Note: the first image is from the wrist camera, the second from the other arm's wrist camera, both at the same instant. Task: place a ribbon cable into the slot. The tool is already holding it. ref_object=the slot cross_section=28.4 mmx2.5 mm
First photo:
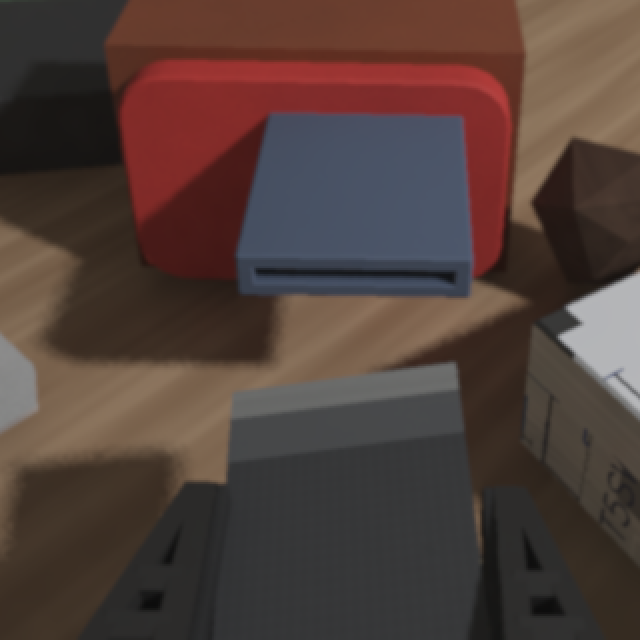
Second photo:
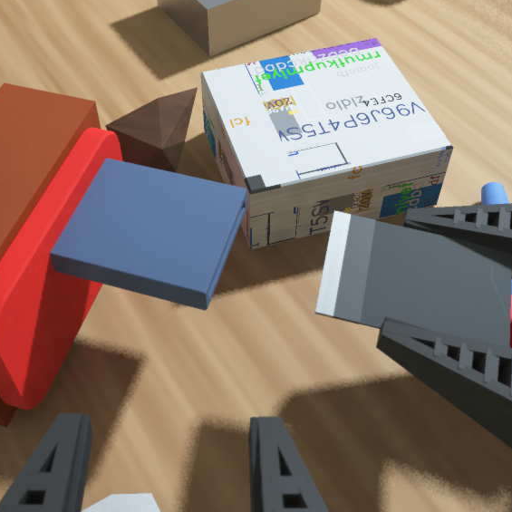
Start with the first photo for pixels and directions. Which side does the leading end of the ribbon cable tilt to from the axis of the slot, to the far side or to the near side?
Near side
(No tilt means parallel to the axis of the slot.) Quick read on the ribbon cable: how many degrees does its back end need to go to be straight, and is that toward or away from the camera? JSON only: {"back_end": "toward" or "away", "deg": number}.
{"back_end": "toward", "deg": 5.2}
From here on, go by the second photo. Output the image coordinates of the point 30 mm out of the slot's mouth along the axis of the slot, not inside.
x=350, y=276
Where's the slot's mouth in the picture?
x=227, y=247
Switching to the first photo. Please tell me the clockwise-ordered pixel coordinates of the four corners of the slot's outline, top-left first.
x=253, y=269, x=454, y=272, x=454, y=286, x=254, y=283
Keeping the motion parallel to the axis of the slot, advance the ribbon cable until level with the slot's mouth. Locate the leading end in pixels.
x=354, y=256
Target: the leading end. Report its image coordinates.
x=344, y=380
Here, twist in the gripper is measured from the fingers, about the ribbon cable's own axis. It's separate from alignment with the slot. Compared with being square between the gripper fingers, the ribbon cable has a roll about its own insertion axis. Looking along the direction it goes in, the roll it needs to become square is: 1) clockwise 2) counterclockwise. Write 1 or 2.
1
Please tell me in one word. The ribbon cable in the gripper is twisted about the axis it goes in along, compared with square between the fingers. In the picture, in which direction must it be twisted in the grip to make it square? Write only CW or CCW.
CW
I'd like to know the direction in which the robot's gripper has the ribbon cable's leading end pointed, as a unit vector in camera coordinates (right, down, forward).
[-0.08, -0.63, 0.78]
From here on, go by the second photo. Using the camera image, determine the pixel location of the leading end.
x=325, y=260
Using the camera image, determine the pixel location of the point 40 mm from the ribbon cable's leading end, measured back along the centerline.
x=499, y=300
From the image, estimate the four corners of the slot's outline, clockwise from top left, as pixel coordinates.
x=244, y=201, x=244, y=207, x=209, y=297, x=209, y=291
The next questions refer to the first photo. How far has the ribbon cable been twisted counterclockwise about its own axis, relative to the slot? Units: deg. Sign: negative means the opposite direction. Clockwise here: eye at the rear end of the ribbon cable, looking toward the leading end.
+7.8
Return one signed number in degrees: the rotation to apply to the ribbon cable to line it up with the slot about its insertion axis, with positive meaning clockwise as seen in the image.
7.8
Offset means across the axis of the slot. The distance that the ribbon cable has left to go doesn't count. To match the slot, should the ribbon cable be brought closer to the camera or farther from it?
Farther
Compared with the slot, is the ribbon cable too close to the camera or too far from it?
Too close
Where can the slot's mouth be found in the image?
x=354, y=277
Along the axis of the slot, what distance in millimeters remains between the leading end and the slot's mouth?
23.7 mm
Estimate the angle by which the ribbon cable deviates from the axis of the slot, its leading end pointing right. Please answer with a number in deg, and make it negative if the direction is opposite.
-4.6
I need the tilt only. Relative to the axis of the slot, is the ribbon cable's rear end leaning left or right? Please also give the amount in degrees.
Right, 4.6°
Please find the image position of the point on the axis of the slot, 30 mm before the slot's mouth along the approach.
x=341, y=442
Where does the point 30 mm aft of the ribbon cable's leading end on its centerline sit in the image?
x=350, y=624
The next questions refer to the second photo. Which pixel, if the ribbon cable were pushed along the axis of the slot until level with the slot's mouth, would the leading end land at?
x=227, y=237
